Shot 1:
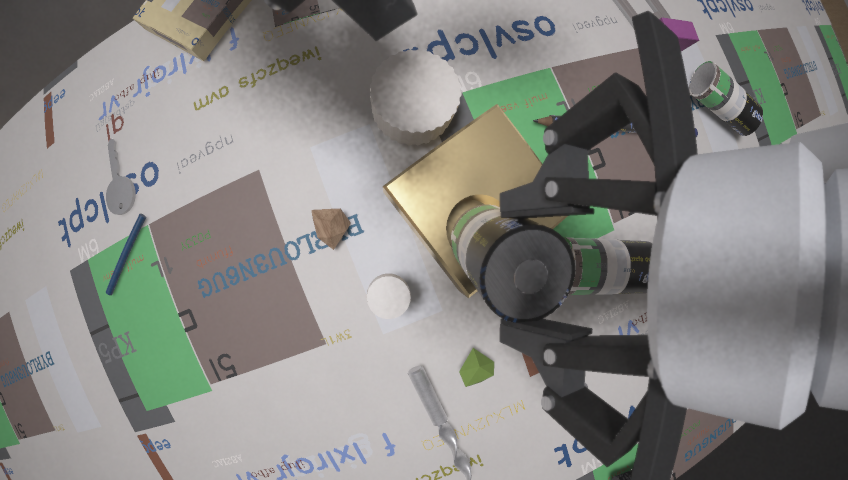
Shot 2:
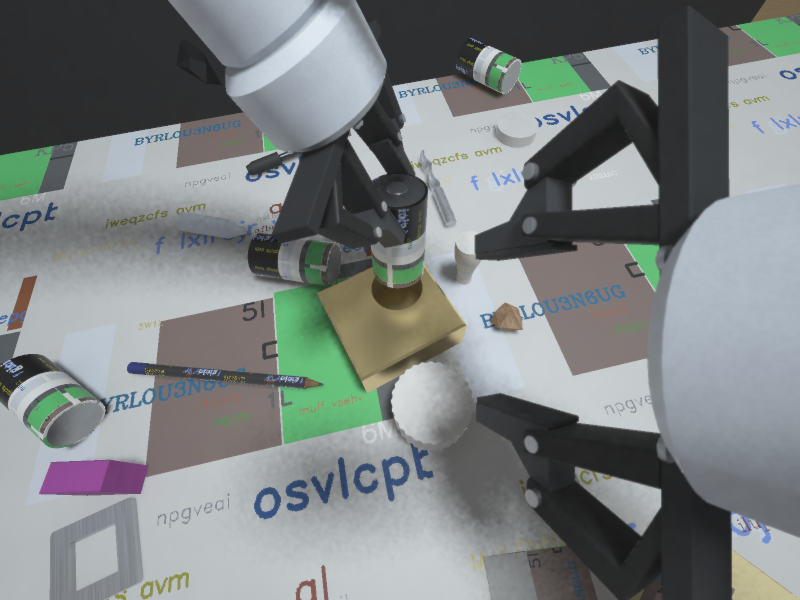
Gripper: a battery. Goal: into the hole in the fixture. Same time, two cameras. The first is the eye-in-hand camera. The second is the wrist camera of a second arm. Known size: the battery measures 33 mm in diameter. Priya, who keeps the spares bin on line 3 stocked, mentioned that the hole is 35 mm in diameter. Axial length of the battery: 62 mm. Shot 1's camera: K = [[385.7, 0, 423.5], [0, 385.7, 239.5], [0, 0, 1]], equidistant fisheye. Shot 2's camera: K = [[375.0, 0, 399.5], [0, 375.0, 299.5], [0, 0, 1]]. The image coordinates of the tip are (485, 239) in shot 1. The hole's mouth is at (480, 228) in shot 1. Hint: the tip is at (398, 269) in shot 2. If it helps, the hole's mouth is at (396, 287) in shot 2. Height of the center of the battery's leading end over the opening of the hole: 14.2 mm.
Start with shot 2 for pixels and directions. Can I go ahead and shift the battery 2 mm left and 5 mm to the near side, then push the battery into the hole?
No. Tilt the battery's back end 2.8° left and 10.2° to the near side, pivoting on its tip. Then make that move, and guide it straight in.

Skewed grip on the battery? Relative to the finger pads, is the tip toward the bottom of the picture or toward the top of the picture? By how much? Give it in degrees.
down, 10.9°
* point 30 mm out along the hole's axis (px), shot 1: (496, 227)
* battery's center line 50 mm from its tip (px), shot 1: (519, 267)
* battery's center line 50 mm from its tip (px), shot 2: (397, 206)
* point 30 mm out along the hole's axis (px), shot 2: (394, 262)
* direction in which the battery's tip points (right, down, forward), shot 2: [0.01, 0.63, 0.78]
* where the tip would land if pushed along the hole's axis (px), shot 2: (399, 281)
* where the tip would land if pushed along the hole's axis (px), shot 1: (478, 239)

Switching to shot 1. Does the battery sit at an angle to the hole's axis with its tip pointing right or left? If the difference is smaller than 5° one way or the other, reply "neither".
neither
